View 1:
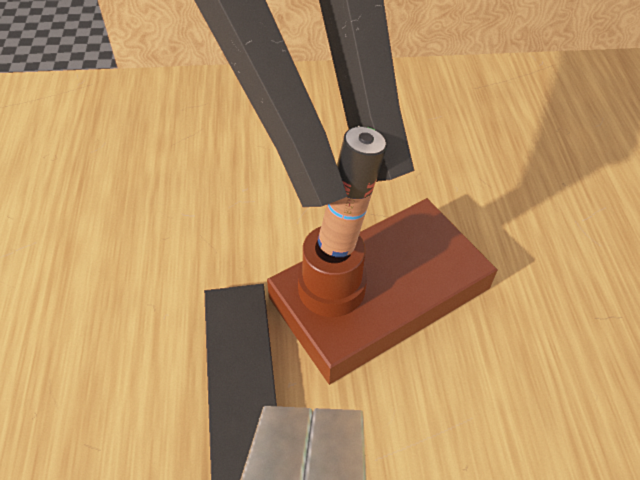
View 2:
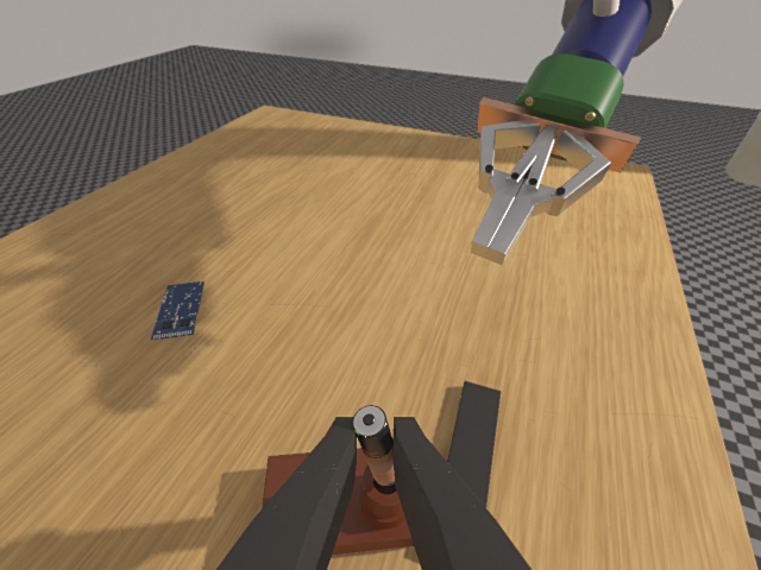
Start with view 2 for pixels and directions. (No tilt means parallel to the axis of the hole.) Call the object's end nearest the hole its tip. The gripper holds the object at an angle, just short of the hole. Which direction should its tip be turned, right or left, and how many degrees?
Left, 9.8 degrees
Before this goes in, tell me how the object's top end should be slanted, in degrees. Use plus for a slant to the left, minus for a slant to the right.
-9.8°
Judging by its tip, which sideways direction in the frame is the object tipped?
Right
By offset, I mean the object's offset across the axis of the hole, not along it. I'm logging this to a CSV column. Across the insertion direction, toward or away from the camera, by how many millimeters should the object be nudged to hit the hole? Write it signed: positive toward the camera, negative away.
2
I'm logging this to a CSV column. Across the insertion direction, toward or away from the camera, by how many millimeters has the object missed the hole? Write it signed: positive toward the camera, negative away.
-2
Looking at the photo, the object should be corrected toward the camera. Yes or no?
Yes
